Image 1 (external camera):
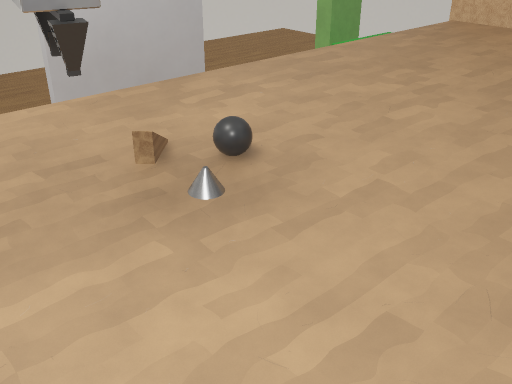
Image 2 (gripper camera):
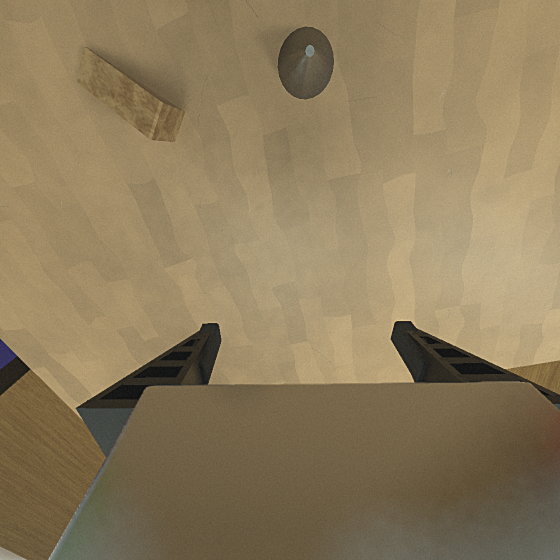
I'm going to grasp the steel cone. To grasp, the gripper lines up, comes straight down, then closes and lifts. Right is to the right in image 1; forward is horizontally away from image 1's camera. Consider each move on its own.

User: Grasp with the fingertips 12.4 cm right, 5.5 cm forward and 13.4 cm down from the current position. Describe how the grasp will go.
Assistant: It slips out as the fingers close.

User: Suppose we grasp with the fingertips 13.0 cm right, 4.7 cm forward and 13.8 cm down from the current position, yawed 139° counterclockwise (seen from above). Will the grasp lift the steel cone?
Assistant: No.

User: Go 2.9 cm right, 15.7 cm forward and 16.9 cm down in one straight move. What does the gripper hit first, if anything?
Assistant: The table
